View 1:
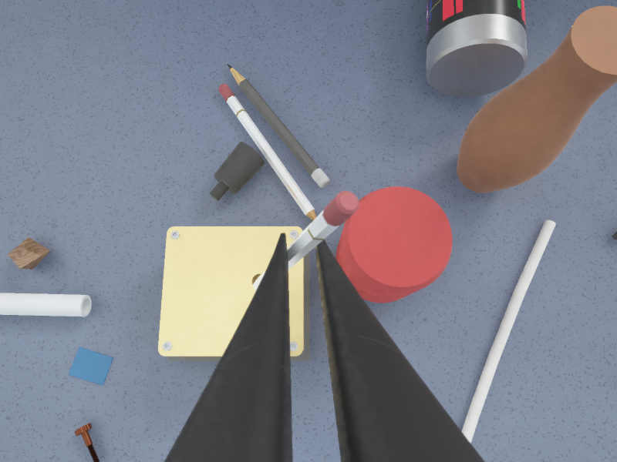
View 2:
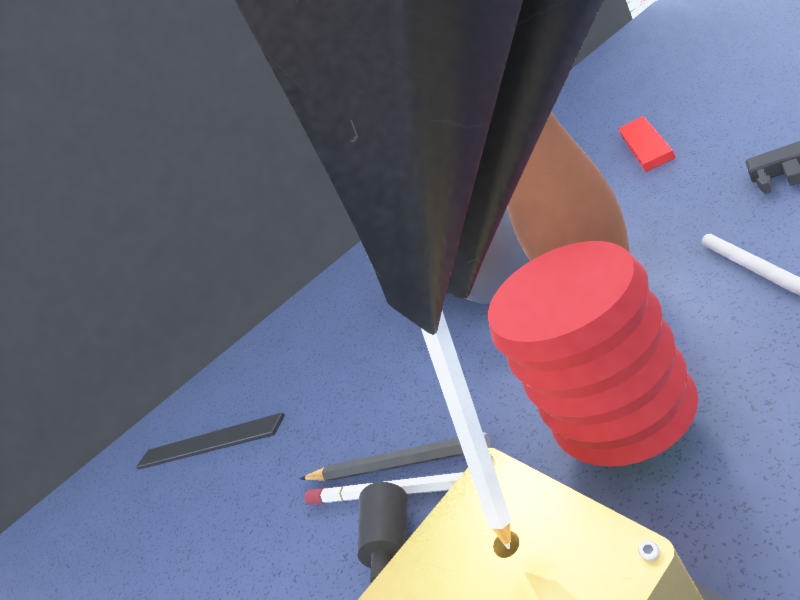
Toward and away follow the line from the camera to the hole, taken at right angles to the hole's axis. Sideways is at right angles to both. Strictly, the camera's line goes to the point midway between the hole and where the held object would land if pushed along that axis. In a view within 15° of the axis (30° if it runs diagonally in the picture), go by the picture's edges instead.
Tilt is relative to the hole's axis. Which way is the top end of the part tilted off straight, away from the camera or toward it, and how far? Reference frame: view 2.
Away from the camera, 10 degrees

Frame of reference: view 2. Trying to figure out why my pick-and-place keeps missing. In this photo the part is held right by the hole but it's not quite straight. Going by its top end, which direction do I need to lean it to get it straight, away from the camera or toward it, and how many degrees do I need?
Toward the camera, 10°

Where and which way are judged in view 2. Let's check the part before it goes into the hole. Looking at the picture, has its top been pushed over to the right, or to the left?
Right

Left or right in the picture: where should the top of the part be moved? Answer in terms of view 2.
Left

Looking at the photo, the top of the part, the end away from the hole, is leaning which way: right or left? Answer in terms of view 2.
right

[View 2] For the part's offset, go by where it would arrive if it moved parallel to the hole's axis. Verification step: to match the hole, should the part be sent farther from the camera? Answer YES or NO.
YES

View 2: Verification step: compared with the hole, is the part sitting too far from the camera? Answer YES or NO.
NO
